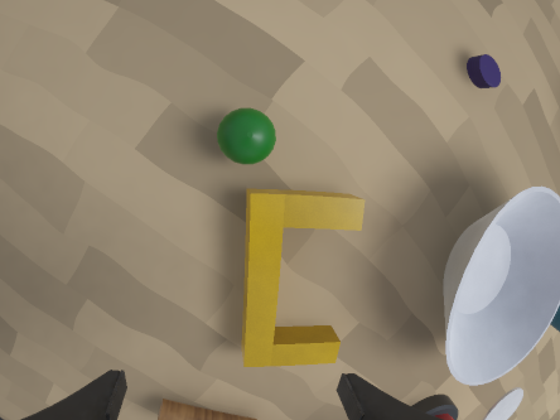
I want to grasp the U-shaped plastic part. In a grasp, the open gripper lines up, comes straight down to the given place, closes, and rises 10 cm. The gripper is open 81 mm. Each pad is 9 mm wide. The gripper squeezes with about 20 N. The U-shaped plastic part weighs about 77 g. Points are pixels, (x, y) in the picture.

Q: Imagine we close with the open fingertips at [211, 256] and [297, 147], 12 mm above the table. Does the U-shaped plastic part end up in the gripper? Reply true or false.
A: false
